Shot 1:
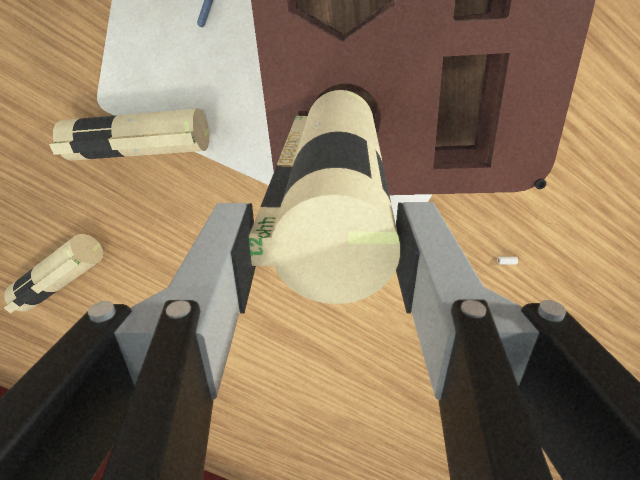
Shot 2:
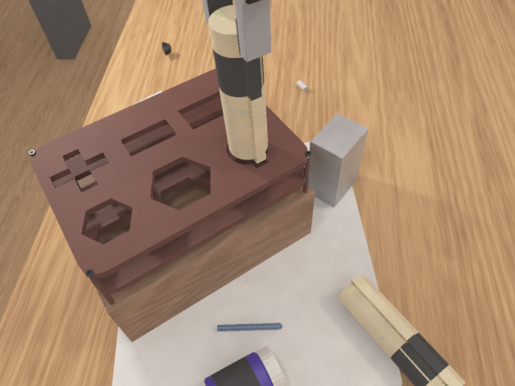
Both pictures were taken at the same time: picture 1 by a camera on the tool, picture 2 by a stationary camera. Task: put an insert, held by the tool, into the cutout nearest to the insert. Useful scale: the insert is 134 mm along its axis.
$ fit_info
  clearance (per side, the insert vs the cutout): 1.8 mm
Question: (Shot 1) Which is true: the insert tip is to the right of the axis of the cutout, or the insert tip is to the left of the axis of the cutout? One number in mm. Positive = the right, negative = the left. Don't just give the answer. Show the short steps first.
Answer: Tip at (340, 124), cutout at (344, 120)
Gap along the axis ≈ 6.9 mm
Pushed straight in, it lands at (340, 121)
Its miss has a component of 4.3 px to the left
Scale that way ≈ 1.71 px/mm
Offset = 4.3 / 1.71 = 2.5 mm
Final answer: -2.5
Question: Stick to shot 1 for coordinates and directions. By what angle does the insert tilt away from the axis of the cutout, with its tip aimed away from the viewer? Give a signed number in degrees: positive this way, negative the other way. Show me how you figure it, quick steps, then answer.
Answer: Tip at (340, 124)
50 mm back along its center line: (338, 155)
If it were straight, that would be at (336, 156)
The difference has a component of 1.2 px toward the viewer
At about 2.05 px/mm, that's 1.2 / 2.05 = 0.6 mm
Its back end leans asin(0.6 / 50) = 1° that way, so its tip points away from the viewer
Final answer: 1
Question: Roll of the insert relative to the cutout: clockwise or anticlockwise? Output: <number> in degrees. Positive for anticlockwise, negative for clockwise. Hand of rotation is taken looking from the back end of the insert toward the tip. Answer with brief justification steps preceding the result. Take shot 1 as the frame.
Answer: Across its tip, its midline runs from (301, 124) to (378, 124)
Matched to the cutout, that would run from (301, 126) to (378, 122)
So it's rolled about 3° clockwise
Final answer: -3
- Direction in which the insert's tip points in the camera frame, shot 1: [0.05, -0.52, 0.85]
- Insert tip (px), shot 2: (248, 144)
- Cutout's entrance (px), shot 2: (247, 148)
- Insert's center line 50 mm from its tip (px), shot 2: (244, 105)
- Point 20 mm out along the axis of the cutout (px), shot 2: (246, 133)
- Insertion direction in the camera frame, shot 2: [0.04, 0.59, 0.81]
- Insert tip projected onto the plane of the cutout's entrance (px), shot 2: (248, 149)
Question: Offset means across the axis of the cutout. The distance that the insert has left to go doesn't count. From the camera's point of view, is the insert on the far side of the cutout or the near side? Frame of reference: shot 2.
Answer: The near side
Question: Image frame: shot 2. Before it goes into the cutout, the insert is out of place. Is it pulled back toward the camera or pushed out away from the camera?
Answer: Pulled back
